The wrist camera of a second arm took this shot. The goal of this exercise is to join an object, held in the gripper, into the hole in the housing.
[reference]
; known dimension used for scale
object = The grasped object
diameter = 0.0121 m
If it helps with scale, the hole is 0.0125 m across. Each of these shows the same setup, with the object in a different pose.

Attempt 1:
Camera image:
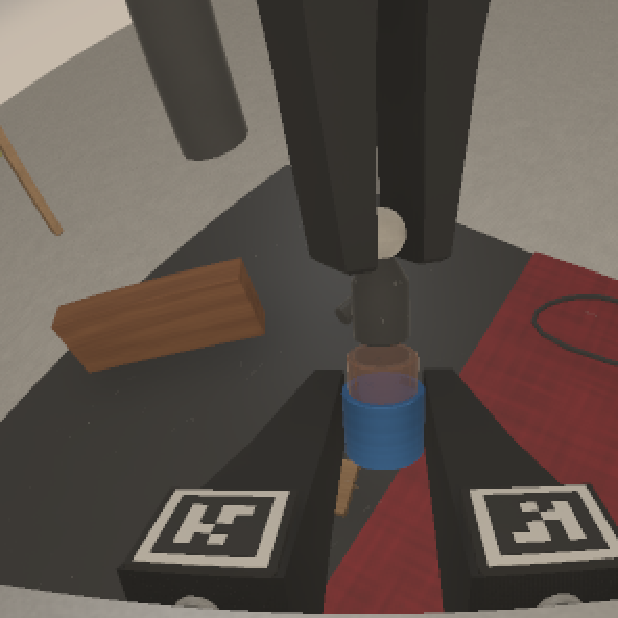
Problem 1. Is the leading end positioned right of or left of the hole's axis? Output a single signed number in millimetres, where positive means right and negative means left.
0.0
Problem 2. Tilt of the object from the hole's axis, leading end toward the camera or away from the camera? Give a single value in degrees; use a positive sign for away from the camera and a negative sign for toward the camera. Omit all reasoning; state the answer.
0

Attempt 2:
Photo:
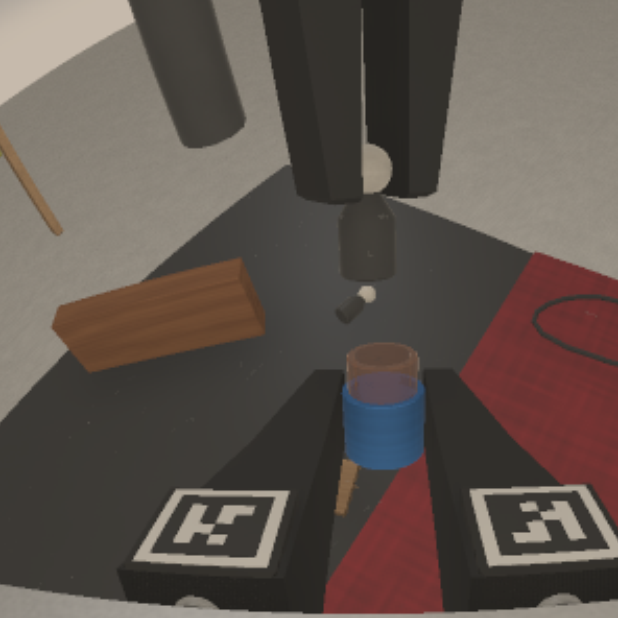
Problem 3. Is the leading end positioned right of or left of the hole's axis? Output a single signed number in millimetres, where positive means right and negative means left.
-2.4
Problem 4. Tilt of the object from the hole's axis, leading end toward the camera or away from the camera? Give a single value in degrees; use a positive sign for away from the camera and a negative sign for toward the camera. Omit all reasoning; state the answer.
0

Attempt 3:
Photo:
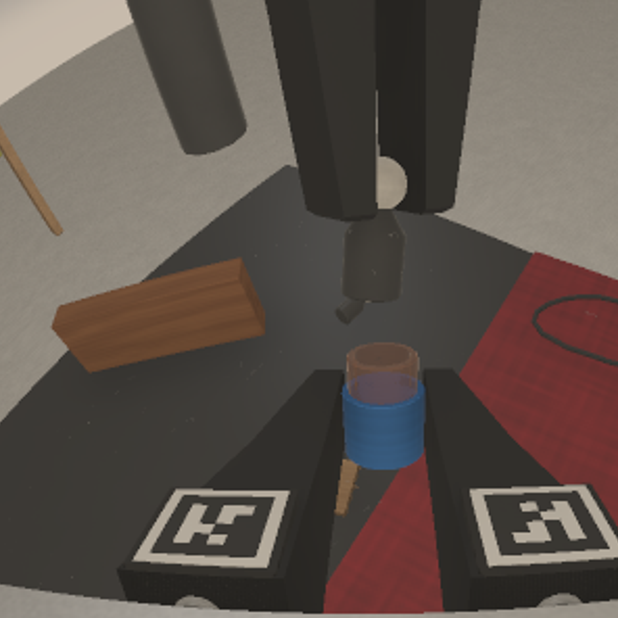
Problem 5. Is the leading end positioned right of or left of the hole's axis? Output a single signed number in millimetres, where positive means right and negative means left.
-1.9
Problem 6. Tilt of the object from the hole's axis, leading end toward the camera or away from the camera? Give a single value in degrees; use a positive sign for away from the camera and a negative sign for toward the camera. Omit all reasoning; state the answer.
-3

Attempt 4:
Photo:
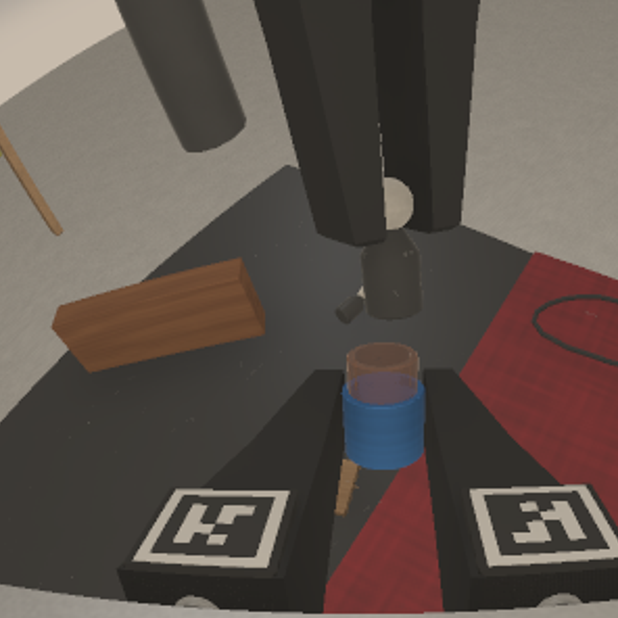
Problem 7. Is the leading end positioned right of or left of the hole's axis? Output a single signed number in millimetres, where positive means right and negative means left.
2.8
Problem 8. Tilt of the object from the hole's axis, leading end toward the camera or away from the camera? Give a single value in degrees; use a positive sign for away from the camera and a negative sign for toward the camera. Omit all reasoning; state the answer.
2

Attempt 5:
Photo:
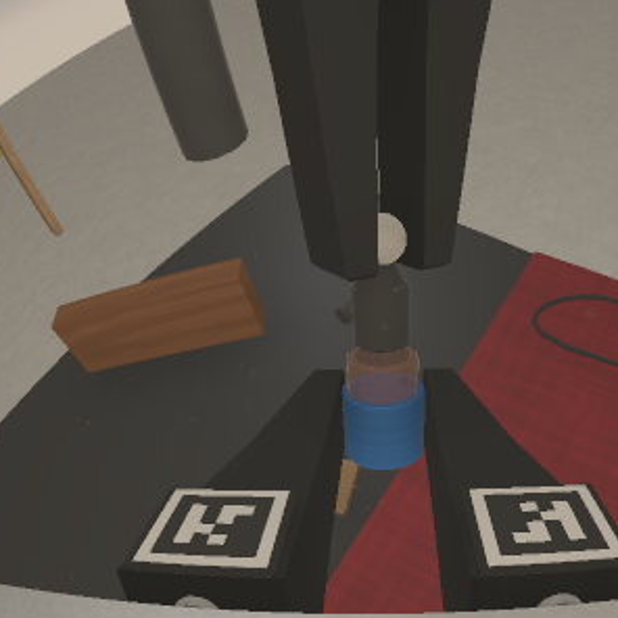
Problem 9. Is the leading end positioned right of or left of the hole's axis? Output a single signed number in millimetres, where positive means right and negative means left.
0.0
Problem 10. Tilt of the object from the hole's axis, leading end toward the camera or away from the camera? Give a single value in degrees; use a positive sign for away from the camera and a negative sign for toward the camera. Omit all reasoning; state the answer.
0

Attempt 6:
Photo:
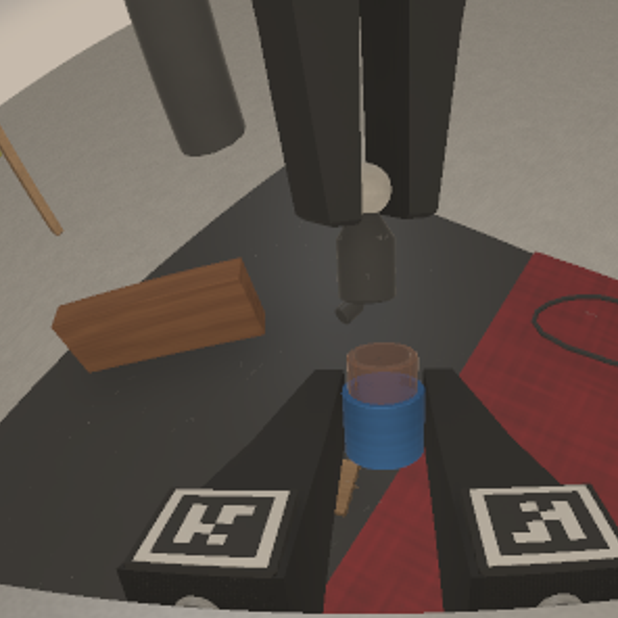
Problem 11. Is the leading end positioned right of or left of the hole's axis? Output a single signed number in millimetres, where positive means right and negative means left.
-2.7
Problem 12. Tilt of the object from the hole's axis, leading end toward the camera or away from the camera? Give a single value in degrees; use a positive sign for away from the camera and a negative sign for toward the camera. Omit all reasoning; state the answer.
-3

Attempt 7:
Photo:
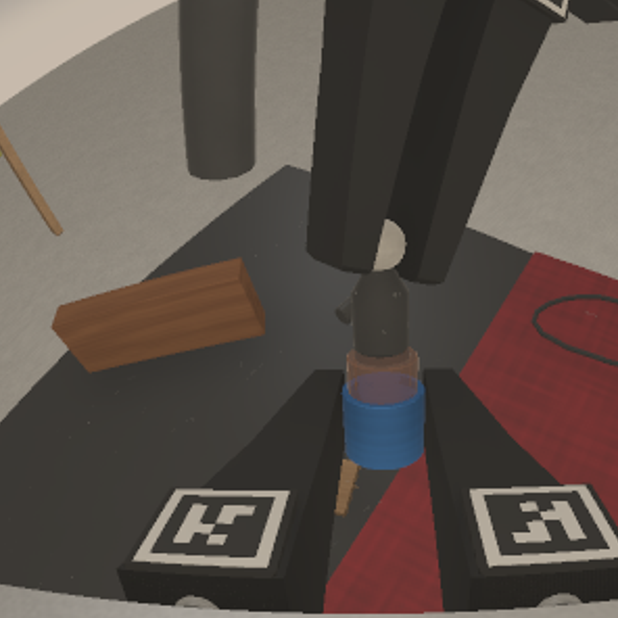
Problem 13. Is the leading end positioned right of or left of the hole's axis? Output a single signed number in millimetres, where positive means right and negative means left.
-0.1
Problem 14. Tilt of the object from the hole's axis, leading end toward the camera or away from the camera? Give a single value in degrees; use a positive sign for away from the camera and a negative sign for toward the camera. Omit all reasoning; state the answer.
0

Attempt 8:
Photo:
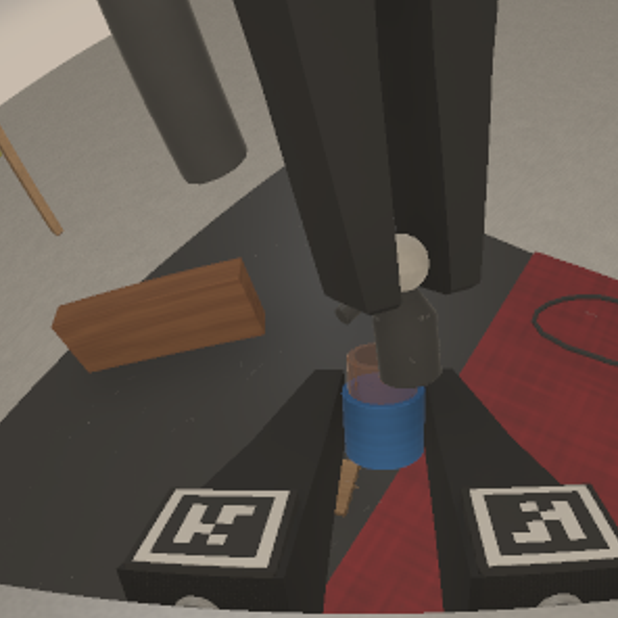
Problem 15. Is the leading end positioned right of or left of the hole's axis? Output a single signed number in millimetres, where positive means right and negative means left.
5.8
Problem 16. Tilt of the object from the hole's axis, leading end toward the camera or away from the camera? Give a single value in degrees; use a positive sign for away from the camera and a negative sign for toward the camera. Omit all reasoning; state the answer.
0
